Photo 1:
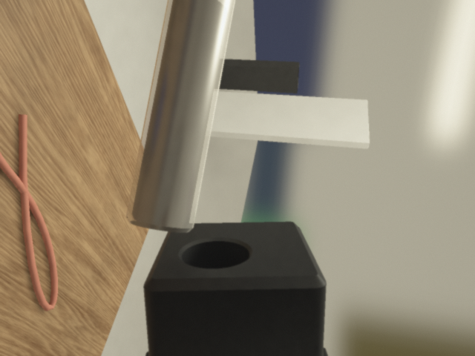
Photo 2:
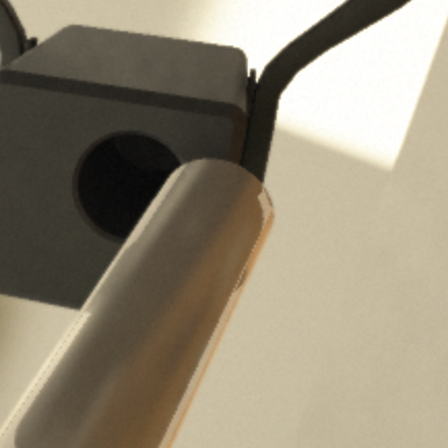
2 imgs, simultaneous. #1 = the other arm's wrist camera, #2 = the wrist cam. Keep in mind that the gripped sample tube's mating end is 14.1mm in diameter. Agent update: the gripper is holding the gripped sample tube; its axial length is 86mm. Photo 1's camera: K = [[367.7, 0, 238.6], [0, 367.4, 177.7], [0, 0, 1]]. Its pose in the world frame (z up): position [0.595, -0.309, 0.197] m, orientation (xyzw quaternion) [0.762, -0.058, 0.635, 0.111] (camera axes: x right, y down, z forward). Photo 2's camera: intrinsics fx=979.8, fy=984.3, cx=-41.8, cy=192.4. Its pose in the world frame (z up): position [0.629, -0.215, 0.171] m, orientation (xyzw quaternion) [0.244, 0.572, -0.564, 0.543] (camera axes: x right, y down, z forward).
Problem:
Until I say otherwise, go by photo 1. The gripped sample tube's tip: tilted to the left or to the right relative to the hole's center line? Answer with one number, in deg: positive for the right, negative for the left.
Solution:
-13

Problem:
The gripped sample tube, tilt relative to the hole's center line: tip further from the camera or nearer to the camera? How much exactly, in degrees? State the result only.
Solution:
14° nearer

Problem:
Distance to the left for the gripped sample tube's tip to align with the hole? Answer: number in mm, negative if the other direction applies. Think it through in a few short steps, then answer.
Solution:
Tip at (159, 226), hole at (215, 251)
Gap along the axis ≈ 6.8 mm
Pushed straight in, it lands at (161, 256)
Its miss has a component of 54.6 px to the left
Scale that way ≈ 4.65 px/mm
Offset = 54.6 / 4.65 = 11.7 mm
Answer: -11.7

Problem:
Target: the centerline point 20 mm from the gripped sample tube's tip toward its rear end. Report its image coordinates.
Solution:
(176, 133)

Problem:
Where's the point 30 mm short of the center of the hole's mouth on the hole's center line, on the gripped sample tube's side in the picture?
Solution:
(211, 113)

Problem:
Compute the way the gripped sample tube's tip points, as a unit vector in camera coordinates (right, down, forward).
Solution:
[-0.18, 0.98, -0.04]

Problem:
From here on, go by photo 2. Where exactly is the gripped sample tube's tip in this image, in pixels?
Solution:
(218, 205)

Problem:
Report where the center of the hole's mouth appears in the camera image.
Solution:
(130, 188)

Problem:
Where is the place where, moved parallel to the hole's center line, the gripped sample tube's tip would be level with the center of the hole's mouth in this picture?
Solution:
(220, 191)

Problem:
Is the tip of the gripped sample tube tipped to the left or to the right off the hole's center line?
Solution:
right

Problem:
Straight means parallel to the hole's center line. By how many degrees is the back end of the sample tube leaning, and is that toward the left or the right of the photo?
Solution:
10°, toward the left.
